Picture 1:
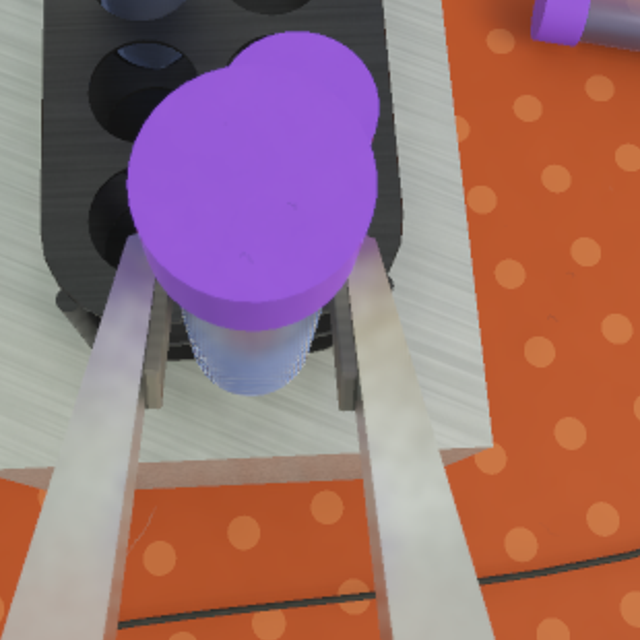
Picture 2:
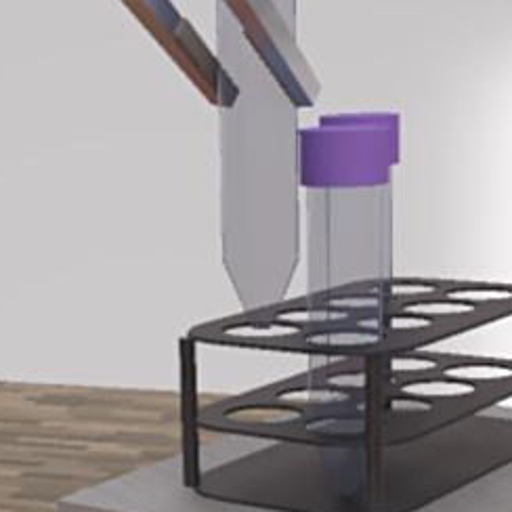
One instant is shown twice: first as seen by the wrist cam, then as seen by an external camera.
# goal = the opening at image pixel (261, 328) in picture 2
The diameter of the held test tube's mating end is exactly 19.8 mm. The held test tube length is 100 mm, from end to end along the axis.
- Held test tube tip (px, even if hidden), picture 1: (250, 353)
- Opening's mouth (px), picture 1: (146, 219)
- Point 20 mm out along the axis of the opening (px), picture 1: (136, 187)
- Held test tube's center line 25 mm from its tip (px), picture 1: (250, 327)
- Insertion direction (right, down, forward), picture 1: [0.01, 0.32, 0.95]
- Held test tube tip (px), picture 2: (262, 328)
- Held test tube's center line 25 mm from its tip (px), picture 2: (260, 231)
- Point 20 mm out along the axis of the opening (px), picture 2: (260, 257)
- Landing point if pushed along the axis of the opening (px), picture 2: (262, 351)
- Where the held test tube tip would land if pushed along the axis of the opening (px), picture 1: (250, 359)
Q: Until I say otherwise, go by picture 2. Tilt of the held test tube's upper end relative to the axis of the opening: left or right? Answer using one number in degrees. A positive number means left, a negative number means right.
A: 0
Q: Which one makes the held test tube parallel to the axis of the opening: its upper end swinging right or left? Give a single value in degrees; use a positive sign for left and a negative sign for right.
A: 0
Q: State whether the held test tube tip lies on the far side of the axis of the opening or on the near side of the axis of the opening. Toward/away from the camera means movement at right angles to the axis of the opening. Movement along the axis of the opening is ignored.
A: Near side
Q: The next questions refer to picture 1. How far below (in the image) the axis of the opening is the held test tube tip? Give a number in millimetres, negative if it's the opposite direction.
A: +27.2
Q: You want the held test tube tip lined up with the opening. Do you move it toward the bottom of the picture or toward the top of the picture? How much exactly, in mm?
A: 27.2 mm up
